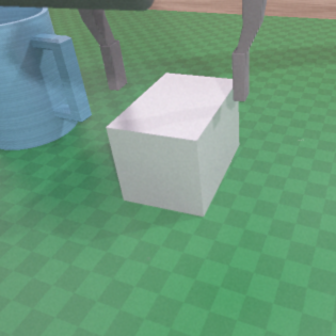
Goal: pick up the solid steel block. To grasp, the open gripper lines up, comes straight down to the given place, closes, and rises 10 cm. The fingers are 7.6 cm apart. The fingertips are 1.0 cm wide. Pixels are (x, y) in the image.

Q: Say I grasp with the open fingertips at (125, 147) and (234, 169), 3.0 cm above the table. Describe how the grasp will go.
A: It swings in the fingers, since they grip too far from its center of mass.
